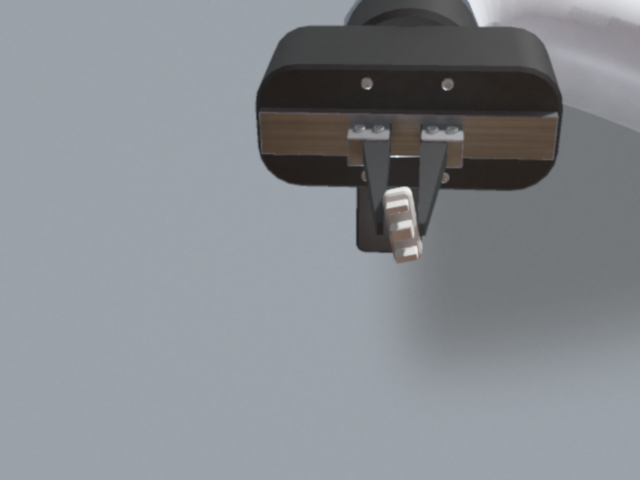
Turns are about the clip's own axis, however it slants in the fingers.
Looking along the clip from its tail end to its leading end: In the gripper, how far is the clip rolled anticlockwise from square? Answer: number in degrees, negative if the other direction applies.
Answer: -12.5

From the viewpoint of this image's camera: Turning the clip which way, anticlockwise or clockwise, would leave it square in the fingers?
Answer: Clockwise

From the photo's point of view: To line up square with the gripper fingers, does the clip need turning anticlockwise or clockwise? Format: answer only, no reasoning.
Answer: Clockwise
